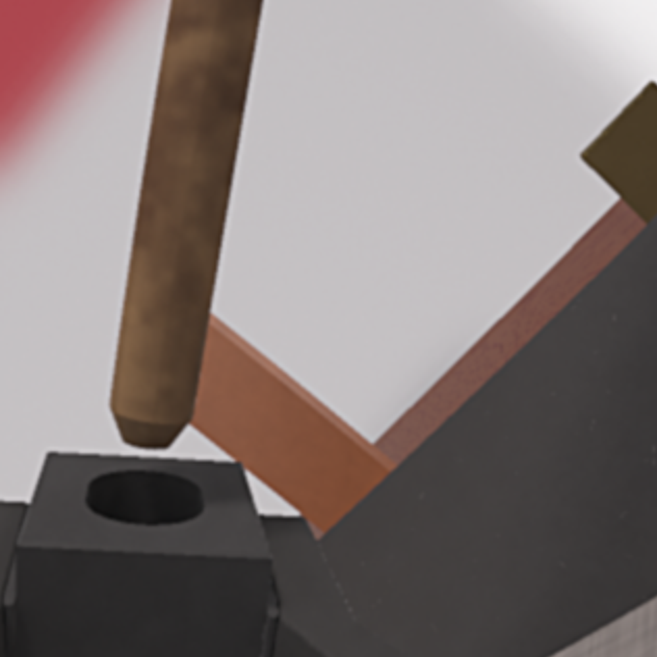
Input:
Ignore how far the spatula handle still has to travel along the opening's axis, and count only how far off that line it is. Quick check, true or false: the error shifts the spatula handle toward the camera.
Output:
False
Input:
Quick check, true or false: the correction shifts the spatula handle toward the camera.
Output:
True
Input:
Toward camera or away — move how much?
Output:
2.4 mm toward the camera.
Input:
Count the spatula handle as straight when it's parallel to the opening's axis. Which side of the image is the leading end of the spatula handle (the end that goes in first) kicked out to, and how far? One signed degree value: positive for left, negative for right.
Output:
5°
